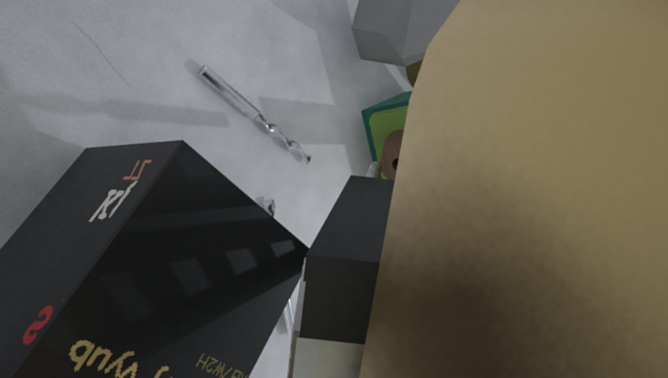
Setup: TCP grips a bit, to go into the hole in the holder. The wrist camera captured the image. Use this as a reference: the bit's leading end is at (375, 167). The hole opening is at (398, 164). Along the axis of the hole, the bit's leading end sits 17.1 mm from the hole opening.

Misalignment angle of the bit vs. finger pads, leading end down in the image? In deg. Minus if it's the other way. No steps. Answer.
3

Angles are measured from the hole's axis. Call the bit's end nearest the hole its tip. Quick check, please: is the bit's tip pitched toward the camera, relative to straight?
No

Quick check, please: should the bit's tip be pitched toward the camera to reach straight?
Yes

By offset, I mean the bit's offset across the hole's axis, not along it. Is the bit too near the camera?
Yes

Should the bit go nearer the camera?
No
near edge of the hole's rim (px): (400, 157)
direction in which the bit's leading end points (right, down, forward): [0.15, -0.29, 0.94]
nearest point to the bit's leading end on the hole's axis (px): (397, 174)
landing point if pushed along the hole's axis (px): (378, 157)
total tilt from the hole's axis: 3°
